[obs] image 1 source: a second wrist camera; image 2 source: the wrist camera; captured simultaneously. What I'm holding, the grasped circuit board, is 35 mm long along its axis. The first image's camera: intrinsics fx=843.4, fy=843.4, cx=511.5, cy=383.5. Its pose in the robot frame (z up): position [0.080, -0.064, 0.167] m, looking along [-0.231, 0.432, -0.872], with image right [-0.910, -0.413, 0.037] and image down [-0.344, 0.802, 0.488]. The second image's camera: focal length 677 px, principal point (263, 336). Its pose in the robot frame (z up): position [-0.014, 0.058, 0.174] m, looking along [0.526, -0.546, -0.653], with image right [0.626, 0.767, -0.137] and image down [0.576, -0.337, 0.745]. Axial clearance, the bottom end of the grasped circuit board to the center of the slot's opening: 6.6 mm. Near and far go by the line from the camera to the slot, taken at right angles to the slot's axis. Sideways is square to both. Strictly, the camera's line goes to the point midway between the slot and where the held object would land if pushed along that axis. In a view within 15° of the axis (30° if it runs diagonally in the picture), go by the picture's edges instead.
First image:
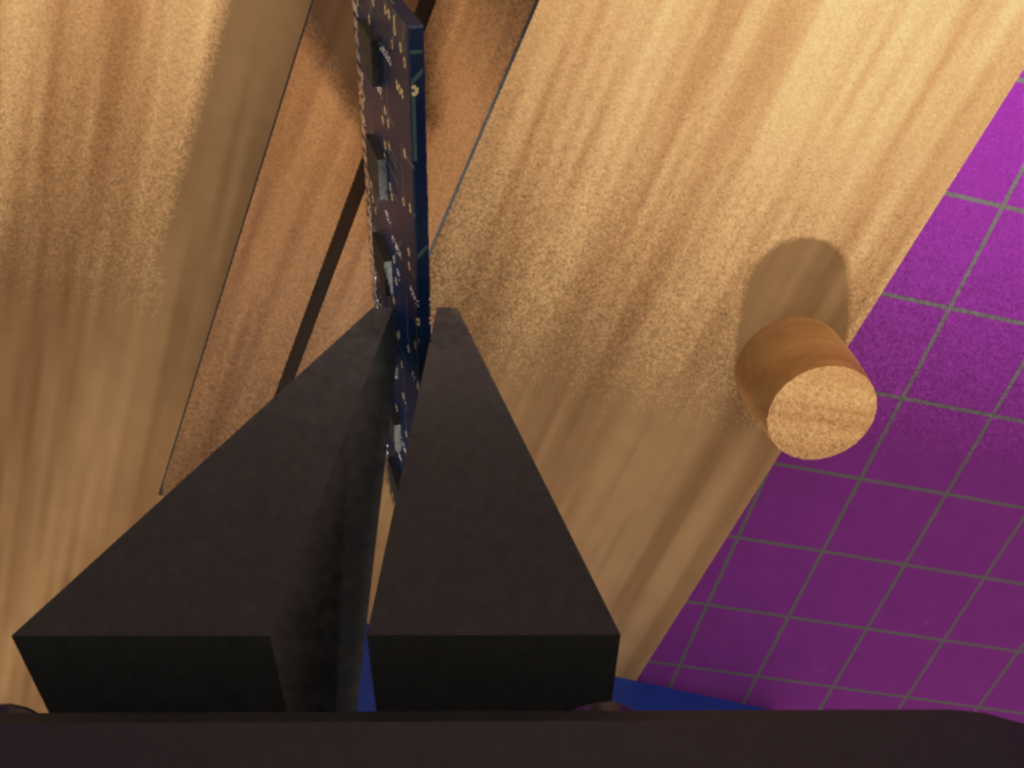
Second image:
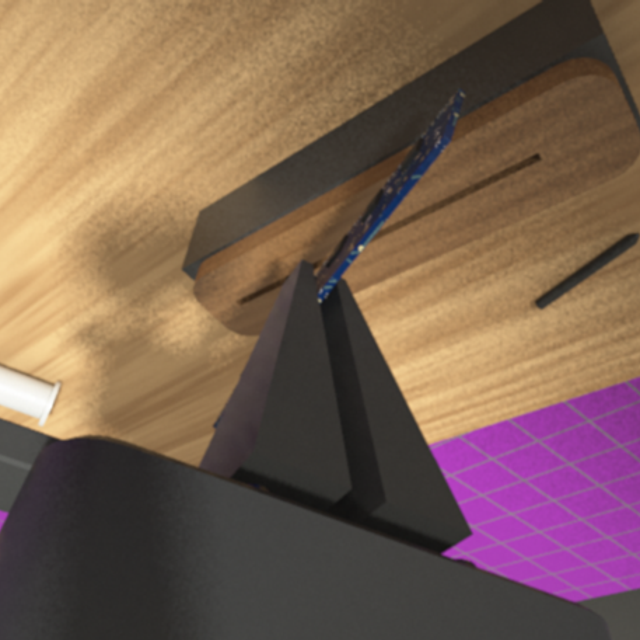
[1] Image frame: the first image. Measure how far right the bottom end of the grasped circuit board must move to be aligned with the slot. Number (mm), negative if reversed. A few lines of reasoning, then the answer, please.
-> Leading end at (376, 270), slot at (334, 251)
Gap along the axis ≈ 6.6 mm
Pushed straight in, it lands at (380, 255)
Its miss has a component of 44.9 px right
Scale that way ≈ 6.27 px/mm
Offset = 44.9 / 6.27 = 7.2 mm
So: -7.2
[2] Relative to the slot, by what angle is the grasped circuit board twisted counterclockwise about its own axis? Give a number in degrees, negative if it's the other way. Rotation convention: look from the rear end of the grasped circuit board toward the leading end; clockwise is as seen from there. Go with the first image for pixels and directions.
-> 24
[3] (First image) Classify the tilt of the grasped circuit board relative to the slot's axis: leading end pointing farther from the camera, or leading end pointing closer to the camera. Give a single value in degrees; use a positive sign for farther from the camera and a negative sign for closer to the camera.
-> -2
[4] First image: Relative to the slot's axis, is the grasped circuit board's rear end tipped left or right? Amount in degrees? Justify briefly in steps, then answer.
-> Leading end at (376, 270)
30 mm back along its center line: (418, 381)
If it were straight, that would be at (351, 358)
The difference has a component of 71.7 px right
At about 7.87 px/mm, that's 71.7 / 7.87 = 9.1 mm
Its rear end leans asin(9.1 / 30) = 18° that way, so its leading end points left
So: Right, 18°
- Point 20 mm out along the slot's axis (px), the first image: (313, 301)
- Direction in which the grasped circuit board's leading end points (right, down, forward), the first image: [-0.30, -0.59, 0.75]
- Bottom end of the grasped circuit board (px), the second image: (343, 242)
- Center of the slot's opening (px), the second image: (367, 240)
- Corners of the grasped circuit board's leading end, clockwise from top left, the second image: (452, 96), (458, 100), (263, 350), (258, 347)
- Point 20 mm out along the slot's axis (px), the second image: (364, 294)
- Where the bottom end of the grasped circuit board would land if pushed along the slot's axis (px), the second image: (344, 226)
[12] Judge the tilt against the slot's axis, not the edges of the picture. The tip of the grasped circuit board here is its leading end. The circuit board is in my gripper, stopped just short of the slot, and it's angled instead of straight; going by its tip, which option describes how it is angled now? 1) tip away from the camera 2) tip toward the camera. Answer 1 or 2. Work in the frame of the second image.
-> 1
